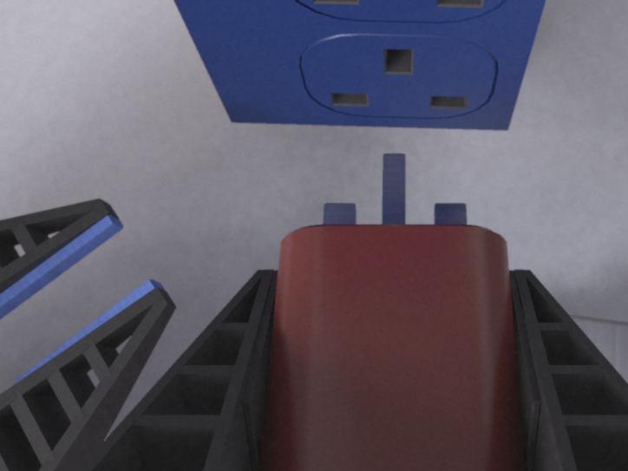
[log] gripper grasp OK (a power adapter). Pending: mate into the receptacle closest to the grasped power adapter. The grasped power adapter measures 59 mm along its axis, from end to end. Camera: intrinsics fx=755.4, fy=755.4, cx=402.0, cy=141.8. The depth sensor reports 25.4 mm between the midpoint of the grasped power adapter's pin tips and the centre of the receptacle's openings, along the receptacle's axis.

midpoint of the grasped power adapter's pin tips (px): [394, 183]
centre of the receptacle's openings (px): [398, 80]
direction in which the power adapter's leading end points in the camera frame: [0.00, -0.85, 0.53]
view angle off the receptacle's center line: 61°
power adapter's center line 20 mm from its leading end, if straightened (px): [390, 286]
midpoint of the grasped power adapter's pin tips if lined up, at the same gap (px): [394, 192]
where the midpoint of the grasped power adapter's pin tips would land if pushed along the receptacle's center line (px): [399, 68]
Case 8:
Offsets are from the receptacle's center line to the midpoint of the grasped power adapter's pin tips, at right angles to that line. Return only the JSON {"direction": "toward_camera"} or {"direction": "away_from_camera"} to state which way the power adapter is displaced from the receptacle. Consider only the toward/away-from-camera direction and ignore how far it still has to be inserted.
{"direction": "toward_camera"}
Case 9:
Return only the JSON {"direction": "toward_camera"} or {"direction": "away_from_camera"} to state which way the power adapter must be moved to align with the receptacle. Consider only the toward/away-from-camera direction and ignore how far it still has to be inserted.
{"direction": "away_from_camera"}
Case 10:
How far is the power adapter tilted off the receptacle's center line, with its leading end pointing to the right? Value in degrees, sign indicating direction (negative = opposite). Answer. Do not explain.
-2
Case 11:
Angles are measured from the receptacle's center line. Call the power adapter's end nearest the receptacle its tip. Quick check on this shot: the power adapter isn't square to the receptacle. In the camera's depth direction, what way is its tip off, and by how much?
Away from the camera, 8°
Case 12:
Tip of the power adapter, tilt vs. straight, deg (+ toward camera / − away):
-8°
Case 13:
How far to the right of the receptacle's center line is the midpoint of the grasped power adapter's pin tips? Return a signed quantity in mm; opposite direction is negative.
0
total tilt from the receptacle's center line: 8°
